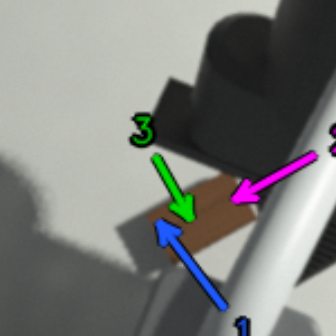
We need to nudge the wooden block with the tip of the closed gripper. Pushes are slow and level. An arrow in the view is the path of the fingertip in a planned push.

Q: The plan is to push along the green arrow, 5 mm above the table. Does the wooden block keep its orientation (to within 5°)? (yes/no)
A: no
